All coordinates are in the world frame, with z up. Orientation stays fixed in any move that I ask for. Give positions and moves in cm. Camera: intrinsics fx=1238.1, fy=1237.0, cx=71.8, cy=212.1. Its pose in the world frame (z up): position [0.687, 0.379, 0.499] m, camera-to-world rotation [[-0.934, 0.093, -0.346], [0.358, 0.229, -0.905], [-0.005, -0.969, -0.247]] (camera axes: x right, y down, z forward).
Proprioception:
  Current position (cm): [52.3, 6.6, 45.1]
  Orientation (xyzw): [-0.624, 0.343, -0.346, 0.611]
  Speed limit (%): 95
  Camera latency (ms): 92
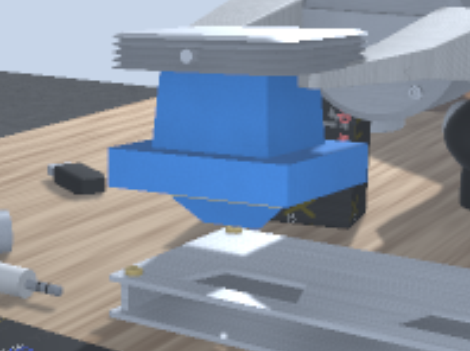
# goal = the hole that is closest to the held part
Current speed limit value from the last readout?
95%
